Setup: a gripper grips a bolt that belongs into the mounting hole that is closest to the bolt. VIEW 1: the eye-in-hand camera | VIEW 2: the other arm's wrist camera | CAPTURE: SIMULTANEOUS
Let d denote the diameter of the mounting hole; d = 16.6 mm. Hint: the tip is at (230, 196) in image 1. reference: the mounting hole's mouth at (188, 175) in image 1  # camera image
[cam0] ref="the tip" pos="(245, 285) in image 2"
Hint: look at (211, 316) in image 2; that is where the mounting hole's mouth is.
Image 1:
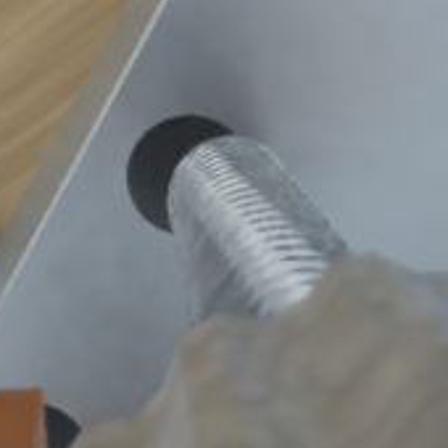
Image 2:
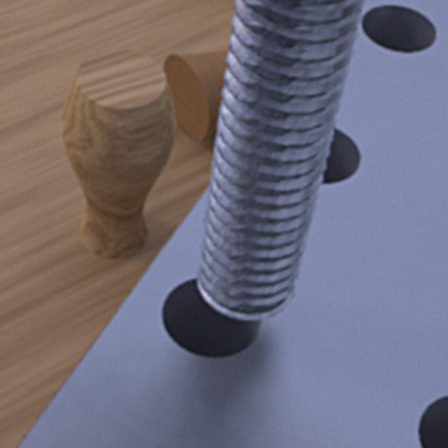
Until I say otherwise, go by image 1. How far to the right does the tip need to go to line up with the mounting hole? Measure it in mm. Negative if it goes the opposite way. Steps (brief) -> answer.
Tip at (230, 196), mounting hole at (188, 175)
Gap along the axis ≈ 8.7 mm
Pushed straight in, it lands at (222, 175)
Its miss has a component of 32.4 px to the right
Scale that way ≈ 7.51 px/mm
Offset = 32.4 / 7.51 = 4.3 mm
So: -4.3
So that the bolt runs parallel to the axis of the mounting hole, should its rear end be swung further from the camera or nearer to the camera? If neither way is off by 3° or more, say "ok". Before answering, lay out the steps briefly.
If it were straight, the bolt would be seen about 20° from end-on
It's seen about 16° from end-on
Its rear end leans 20 - 16 = 4° nearer to the camera, so its tip points further from the camera
So: further
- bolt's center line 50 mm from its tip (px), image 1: (310, 374)
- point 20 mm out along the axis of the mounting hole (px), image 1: (201, 230)
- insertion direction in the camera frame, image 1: [-0.01, -0.12, 0.99]
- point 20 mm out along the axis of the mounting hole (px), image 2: (225, 238)
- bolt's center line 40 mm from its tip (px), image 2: (283, 81)
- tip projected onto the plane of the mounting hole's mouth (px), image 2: (238, 317)
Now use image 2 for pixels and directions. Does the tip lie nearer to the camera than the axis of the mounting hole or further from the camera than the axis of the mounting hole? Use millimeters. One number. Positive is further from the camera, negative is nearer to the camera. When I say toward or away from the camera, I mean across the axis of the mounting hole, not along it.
0.9
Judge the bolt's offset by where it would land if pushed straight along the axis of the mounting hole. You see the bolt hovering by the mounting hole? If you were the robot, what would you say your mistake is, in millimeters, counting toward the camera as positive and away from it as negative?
-0.9 mm
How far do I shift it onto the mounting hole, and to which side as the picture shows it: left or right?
4.4 mm to the left
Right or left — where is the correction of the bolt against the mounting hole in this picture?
Left
